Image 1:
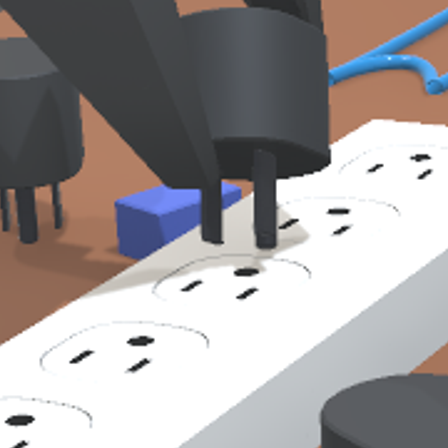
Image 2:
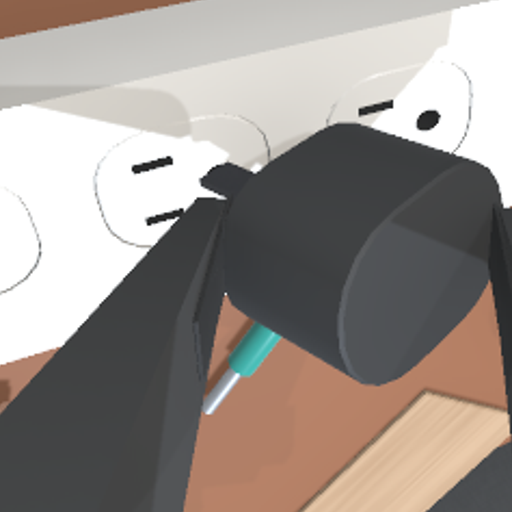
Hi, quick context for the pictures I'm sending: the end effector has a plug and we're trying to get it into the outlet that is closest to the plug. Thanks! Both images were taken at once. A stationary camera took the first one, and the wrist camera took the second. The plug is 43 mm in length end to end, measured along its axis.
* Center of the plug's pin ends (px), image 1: [252, 243]
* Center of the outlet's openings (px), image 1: [231, 281]
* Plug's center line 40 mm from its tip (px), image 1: [246, 47]
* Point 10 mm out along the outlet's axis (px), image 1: [229, 233]
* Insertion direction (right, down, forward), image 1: [0.05, 0.87, 0.49]
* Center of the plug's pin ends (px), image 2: [244, 189]
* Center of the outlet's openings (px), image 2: [187, 184]
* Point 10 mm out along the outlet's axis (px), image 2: [200, 221]
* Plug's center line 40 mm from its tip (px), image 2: [417, 265]
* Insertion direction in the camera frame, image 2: [-0.39, -0.60, 0.70]
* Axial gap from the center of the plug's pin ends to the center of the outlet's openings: 5 mm
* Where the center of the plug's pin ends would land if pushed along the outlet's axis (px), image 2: [236, 171]
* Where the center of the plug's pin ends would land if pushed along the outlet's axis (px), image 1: [253, 267]
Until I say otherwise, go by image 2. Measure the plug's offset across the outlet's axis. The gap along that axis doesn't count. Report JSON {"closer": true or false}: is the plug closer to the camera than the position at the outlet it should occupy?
{"closer": false}
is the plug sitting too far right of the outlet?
yes
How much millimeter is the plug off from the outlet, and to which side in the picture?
9 mm to the right
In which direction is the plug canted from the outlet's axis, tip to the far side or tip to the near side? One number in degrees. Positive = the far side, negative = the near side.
11
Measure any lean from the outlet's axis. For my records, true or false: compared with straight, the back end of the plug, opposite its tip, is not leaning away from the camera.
True
